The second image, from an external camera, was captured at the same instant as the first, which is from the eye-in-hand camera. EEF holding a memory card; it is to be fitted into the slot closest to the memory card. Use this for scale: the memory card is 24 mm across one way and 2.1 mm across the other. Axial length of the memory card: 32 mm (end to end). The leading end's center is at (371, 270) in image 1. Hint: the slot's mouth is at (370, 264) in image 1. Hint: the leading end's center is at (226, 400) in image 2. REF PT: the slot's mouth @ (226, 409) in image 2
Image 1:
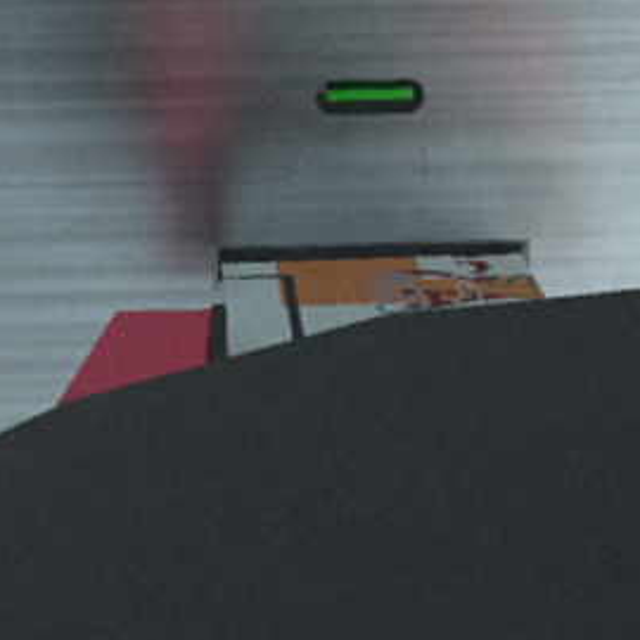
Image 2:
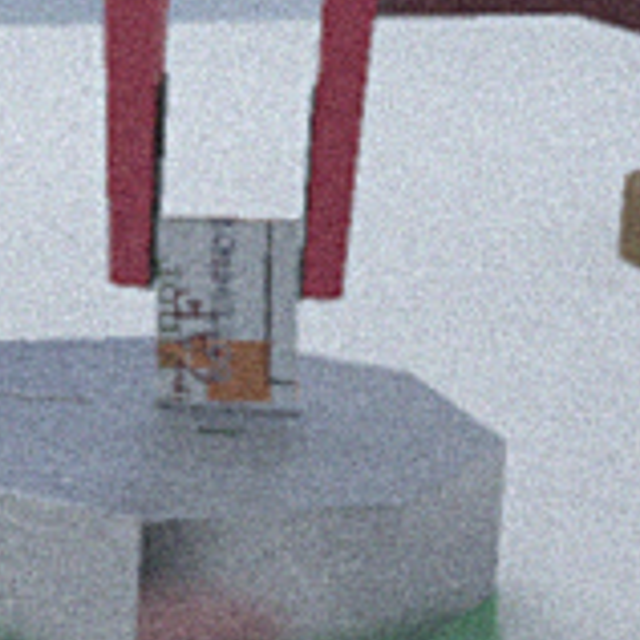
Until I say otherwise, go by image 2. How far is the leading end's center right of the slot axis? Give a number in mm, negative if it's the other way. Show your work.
Leading end at (226, 400), slot at (226, 409)
Gap along the axis ≈ 1.5 mm
Pushed straight in, it lands at (226, 409)
Its miss has a component of 0.2 px left
Scale that way ≈ 5.83 px/mm
Offset = 0.2 / 5.83 = 0.0 mm
=> 0.0

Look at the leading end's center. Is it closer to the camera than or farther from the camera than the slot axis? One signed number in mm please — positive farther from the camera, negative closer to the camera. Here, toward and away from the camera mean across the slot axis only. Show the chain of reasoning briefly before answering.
Image 2: leading end at (226, 400), slot at (226, 409)
Image 1: leading end at (371, 270), slot at (370, 264)
Let g be the gap along the axis, d the offset away from image 2's camera, and s the offset to the right in image 2
s ≈ 0.0 mm
In image 2 it looks 1.5 mm out along the axis: 0.96 g + 0.27 d = 1.5
In image 1 it looks 0.5 mm out along the axis: 0.31 g + 0.94 d - 0.1 s = 0.5
Solving: g = 1.6 mm, d = 0.0 mm
=> 0.0

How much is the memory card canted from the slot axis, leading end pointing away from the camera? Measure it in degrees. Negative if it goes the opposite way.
0
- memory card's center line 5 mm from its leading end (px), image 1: (377, 290)
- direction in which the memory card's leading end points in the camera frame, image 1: [-0.02, -0.35, 0.94]
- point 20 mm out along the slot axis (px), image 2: (232, 296)
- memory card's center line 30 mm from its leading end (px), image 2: (228, 230)
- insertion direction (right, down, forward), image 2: [-0.06, 0.97, 0.23]
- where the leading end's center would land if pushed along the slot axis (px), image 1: (370, 264)
